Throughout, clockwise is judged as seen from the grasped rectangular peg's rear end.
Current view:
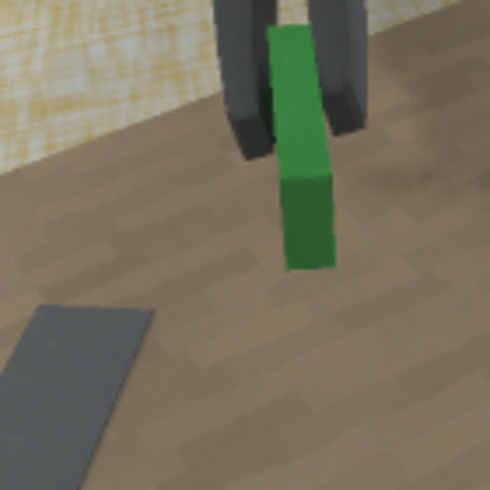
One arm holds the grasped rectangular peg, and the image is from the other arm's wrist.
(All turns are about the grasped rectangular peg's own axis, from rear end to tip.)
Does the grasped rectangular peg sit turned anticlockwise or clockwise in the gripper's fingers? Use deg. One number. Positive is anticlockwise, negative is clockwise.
14.5

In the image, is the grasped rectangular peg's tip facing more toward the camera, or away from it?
toward
